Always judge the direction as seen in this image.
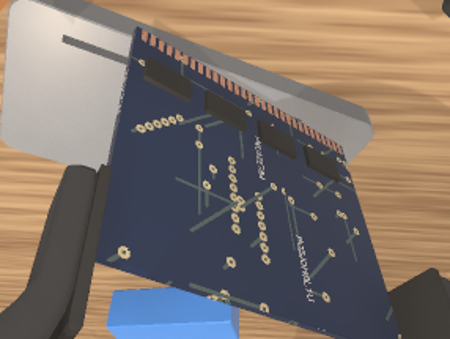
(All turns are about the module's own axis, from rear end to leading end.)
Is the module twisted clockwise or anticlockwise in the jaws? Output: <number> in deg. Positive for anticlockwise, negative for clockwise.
-8
